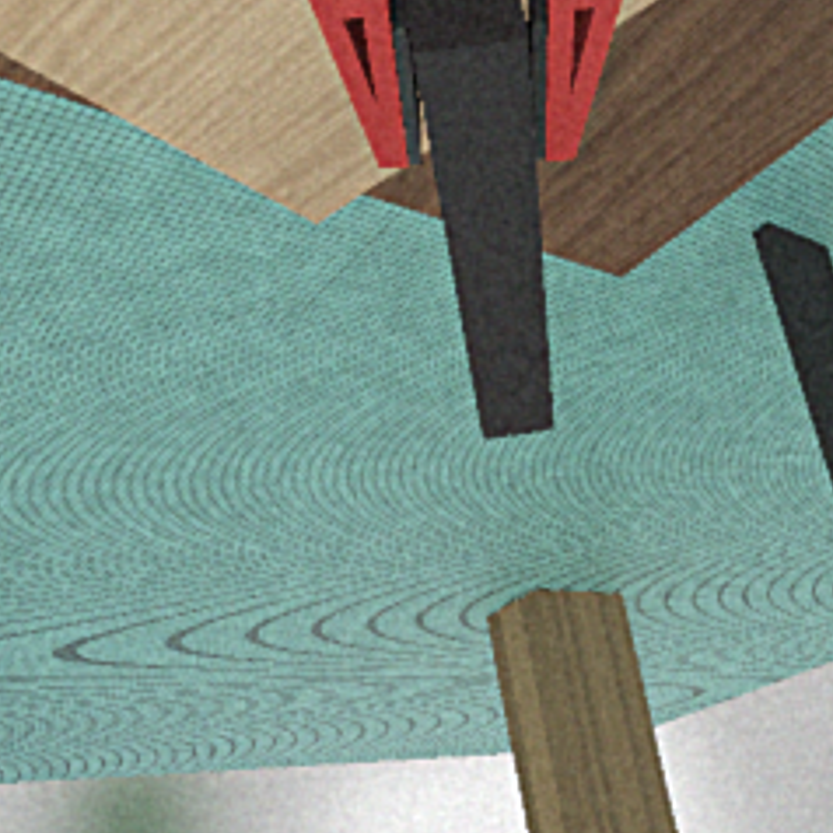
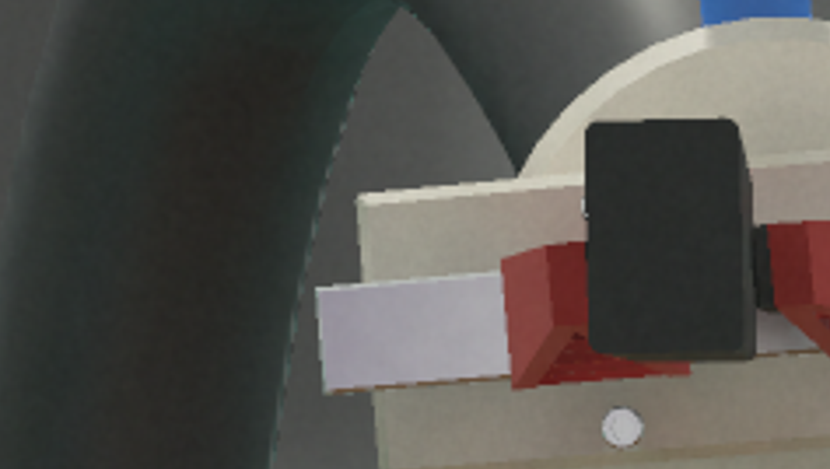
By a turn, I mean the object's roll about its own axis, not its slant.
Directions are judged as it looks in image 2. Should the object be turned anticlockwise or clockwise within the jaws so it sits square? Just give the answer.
anticlockwise
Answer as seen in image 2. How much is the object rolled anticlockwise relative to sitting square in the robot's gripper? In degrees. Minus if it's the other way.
-4.1
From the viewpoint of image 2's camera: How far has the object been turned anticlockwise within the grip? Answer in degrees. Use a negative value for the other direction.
-4.1
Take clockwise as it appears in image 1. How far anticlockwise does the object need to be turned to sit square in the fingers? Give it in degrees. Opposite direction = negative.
-4.1
